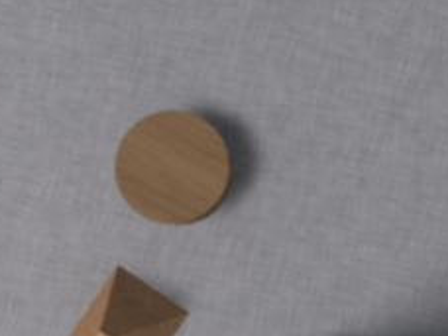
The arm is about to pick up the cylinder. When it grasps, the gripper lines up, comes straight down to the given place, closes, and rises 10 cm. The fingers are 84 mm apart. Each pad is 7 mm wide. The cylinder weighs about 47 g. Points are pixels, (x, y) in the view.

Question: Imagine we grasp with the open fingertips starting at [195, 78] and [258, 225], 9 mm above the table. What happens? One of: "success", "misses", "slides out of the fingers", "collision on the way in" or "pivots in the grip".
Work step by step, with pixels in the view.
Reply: Way in: clear.
The fingers overlap it by 23 mm from their tips.
They meet a corner or a slope.
That's too steep for friction to hold.
Answer: slides out of the fingers
